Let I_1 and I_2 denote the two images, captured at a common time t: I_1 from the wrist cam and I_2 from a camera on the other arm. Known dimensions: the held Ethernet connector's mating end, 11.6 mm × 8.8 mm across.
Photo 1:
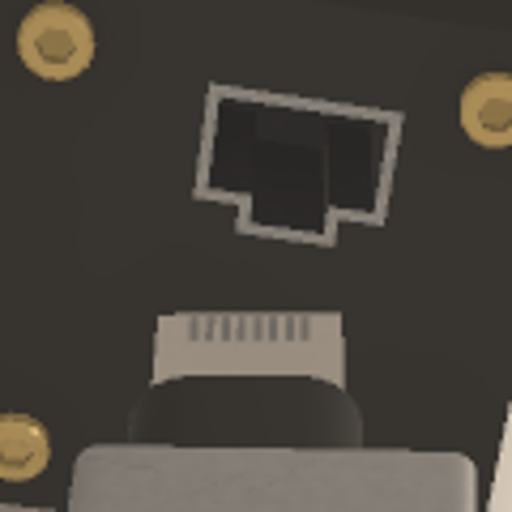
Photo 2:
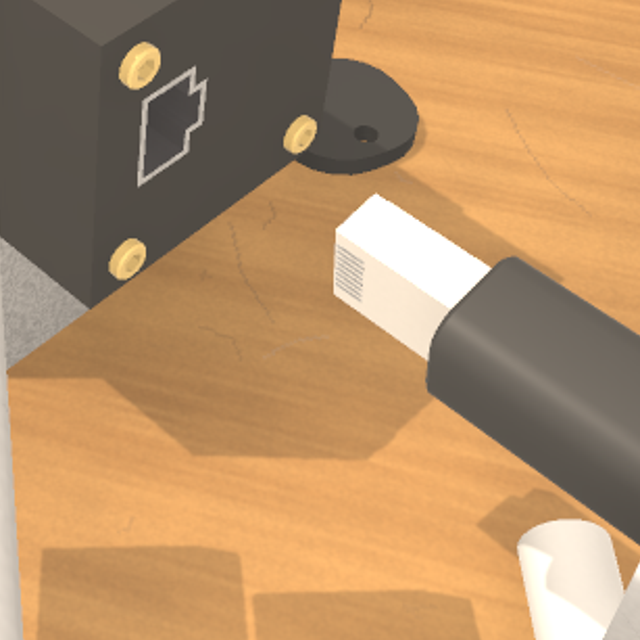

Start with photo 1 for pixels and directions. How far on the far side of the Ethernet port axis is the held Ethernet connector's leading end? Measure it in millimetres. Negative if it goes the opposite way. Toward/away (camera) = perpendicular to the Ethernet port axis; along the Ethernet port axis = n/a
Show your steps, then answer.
Photo 1: tip at x=251, y=358, Ethernet port at x=297, y=155
Photo 2: tip at x=352, y=243, Ethernet port at x=166, y=127
Let g be the gap along the axis, d the offset away from photo 1's camera, and s the offset to the right in photo 1
s ≈ -2.9 mm
In photo 1 it looks 12.8 mm out along the axis: 0.41 g + 0.91 d + 0.02 s = 12.8
In photo 2 it looks 23.8 mm out along the axis: 0.88 g + 0.25 d - 0.4 s = 23.8
Solving: g = 24.9 mm, d = 2.9 mm
Final answer: +2.9

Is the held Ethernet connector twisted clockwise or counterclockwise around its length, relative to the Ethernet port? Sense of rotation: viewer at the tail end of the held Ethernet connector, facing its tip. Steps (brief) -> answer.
Across its tip, its midline runs from x=160, y=359 to x=342, y=358
Matched to the Ethernet port, that would run from x=161, y=346 to x=341, y=371
So it's rolled about 9° counterclockwise
Final answer: Counterclockwise

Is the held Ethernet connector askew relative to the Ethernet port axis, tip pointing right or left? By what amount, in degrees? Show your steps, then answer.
Tip at x=251, y=358
10 mm back along its center line: x=249, y=436
If it were straight, that would be at x=249, y=435
The difference has a component of 0.0 px left
At about 16.38 px/mm, that's 0.0 / 16.38 = 0.0 mm
Its tail end leans asin(0.0 / 10) = 0° that way
Final answer: 0°
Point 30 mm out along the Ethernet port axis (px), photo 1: x=297, y=355
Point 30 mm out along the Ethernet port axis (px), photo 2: x=374, y=271
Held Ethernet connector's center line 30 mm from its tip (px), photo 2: x=596, y=409
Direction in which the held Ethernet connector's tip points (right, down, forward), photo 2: [-0.67, -0.48, 0.56]
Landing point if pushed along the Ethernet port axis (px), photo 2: x=185, y=128
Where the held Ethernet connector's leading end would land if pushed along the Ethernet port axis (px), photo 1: x=256, y=194
